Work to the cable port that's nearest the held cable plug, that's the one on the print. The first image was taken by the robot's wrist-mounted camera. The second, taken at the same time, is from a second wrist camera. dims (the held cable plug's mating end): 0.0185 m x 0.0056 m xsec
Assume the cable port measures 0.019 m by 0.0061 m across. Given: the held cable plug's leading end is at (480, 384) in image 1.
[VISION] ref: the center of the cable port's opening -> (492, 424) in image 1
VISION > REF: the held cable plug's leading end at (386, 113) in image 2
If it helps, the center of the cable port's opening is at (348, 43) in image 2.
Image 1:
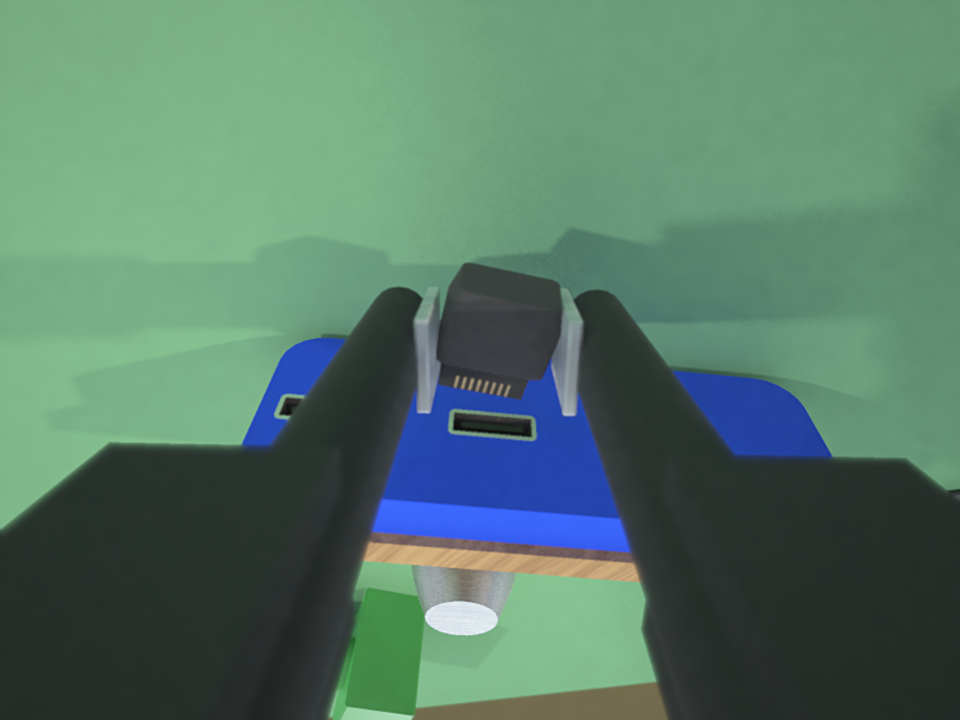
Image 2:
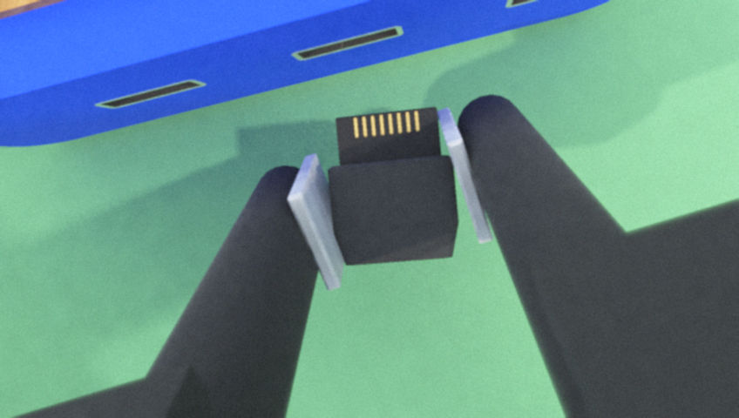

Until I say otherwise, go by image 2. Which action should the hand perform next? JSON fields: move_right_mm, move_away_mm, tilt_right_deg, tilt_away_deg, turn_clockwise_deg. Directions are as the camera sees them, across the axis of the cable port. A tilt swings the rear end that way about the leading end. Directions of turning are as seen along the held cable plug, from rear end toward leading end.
{"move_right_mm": -4.2, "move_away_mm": 2.4, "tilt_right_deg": 7, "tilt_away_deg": 1, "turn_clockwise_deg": 0}

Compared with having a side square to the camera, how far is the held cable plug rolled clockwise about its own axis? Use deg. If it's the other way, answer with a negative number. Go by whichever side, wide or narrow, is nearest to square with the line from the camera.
-6
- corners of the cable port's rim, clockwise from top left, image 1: (453, 412), (531, 419), (532, 437), (452, 430)
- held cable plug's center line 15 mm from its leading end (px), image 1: (496, 333)
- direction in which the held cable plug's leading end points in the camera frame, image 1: [-0.22, 0.71, 0.67]
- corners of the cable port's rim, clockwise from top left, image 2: (296, 53), (395, 27), (398, 34), (304, 58)
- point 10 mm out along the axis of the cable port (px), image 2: (359, 95)
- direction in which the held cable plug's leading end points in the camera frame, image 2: [-0.09, -1.00, -0.02]
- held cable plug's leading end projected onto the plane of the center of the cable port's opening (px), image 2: (369, 35)
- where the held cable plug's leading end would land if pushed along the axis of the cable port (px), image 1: (473, 429)

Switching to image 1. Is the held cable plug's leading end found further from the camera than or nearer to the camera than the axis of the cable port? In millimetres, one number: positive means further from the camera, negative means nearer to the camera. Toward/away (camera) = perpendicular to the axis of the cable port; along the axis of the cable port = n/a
-2.4
